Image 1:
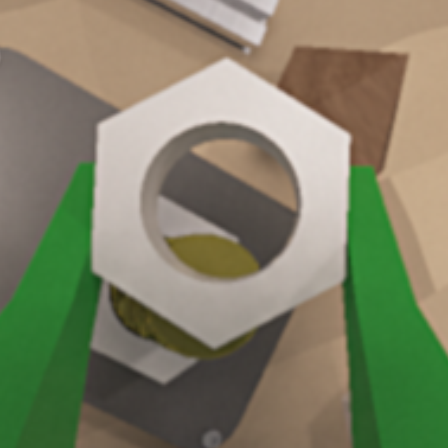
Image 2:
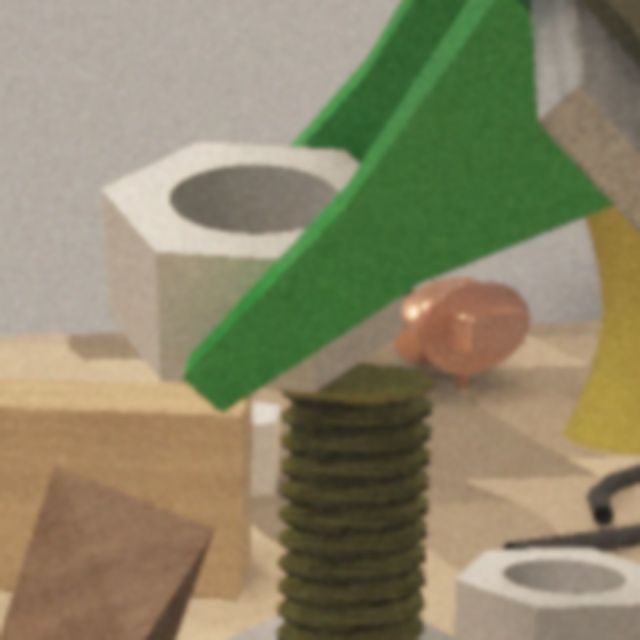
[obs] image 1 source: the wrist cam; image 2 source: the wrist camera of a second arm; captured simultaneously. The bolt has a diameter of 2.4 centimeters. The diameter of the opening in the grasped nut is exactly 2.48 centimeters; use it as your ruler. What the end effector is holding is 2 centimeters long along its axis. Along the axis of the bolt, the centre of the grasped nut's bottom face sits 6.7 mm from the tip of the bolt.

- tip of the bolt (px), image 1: [207, 296]
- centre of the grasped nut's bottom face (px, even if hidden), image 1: [226, 208]
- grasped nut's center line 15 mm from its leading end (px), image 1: [222, 203]
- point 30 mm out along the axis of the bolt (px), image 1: [258, 305]
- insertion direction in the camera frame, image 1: [-0.31, 0.07, 0.95]
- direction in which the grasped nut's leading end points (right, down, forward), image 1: [0.00, 0.06, 1.00]
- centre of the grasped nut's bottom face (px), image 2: [254, 325]
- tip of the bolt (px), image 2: [357, 375]
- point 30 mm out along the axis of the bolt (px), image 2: [364, 170]
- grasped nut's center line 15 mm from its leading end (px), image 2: [254, 233]
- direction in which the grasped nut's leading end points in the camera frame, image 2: [-0.02, 0.80, 0.60]
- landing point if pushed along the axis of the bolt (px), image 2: [254, 370]
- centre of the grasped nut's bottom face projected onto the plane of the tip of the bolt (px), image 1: [216, 210]
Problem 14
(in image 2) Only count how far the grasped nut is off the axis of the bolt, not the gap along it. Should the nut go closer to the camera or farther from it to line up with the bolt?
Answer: Closer
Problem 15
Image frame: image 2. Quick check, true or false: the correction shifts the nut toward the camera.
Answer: True
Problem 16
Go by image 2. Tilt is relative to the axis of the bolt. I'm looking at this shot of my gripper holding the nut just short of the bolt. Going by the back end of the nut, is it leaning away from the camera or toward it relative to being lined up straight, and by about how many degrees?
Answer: Toward the camera, 18°
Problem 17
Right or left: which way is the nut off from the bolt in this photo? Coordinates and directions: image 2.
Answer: It's off to the left.
